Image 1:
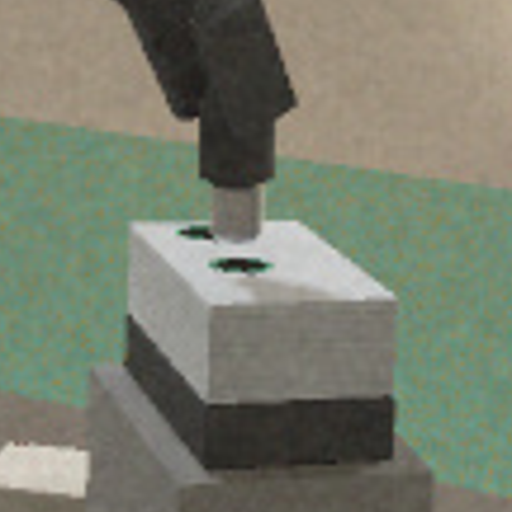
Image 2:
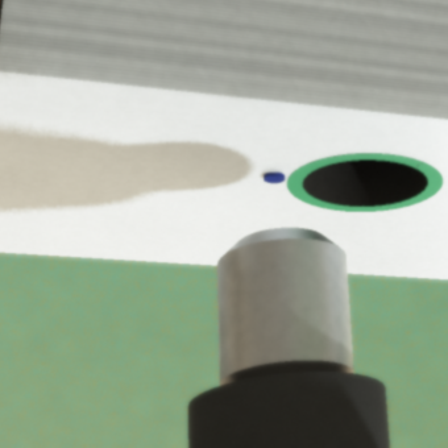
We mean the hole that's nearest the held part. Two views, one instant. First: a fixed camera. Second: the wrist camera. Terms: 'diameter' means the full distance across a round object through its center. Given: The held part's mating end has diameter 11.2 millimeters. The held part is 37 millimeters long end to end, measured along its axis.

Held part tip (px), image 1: (237, 240)
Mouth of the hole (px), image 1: (241, 265)
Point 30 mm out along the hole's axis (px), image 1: (245, 136)
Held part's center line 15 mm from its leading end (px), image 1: (236, 174)
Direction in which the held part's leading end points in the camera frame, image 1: [-0.01, 0.99, 0.15]
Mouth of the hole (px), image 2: (365, 183)
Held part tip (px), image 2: (281, 243)
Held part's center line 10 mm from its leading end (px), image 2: (286, 352)
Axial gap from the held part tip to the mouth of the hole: 8.0 mm
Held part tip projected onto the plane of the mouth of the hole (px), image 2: (283, 161)
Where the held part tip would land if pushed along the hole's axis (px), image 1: (235, 274)
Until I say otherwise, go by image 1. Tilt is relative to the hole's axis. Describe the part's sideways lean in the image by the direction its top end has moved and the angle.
Left, 2°
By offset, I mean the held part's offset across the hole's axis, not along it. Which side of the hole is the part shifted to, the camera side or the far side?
The camera side, 9.4 mm.
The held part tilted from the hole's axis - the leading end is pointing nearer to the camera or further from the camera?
Nearer
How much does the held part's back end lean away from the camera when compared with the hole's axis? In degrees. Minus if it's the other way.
+3
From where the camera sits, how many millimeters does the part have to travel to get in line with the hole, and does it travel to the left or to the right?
1.1 mm, to the right
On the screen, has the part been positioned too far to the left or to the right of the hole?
It has been positioned too far to the left.
